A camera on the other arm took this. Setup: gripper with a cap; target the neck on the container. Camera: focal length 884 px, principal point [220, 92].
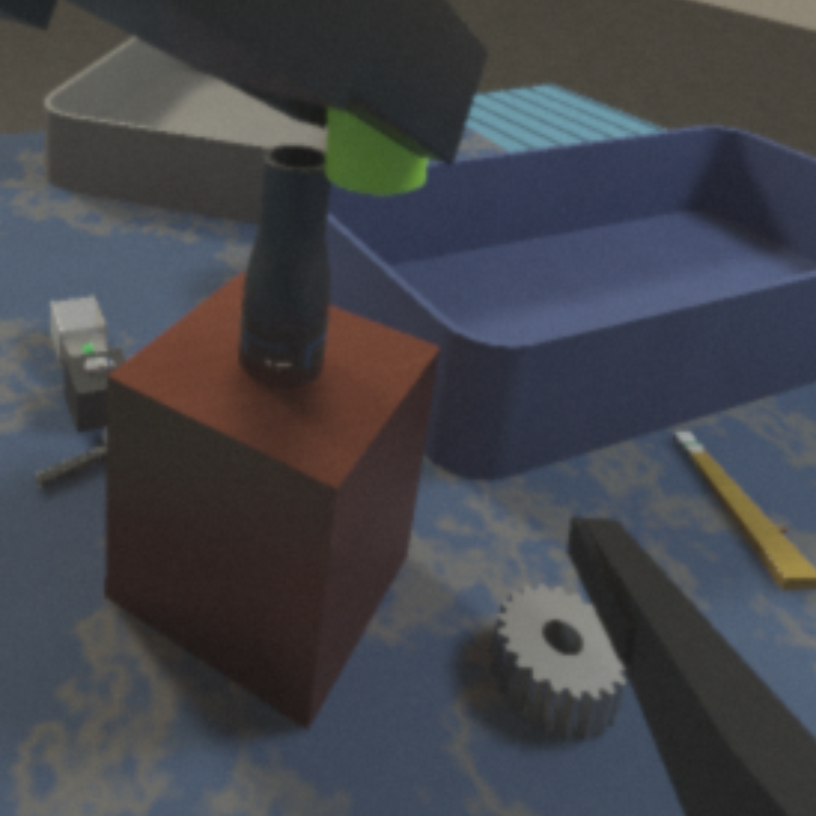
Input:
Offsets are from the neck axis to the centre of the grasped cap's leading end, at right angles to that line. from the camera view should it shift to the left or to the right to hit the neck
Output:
to the left
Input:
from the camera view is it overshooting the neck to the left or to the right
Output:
to the right
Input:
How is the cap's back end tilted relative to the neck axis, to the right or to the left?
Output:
left
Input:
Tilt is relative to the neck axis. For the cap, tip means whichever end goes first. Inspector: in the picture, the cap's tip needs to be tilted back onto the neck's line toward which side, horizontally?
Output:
Left
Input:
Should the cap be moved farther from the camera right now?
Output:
Yes
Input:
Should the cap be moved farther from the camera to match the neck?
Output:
Yes
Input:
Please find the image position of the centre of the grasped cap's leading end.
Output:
[375, 175]
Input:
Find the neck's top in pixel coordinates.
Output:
[298, 156]
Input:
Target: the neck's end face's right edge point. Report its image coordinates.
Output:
[333, 160]
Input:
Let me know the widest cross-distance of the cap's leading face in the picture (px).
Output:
100
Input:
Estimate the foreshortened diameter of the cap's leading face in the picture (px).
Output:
37
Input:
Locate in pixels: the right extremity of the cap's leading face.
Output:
[425, 178]
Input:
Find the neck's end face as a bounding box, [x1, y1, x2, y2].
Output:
[264, 143, 333, 171]
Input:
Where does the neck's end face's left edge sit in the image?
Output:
[264, 153]
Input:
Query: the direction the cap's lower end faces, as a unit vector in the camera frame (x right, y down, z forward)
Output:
[0.01, 0.96, 0.28]
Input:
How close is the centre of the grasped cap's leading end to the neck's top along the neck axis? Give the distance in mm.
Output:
0.8 mm
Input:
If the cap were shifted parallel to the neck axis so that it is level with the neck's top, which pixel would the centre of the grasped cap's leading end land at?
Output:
[374, 180]
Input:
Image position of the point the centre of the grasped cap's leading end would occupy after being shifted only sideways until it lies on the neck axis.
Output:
[298, 152]
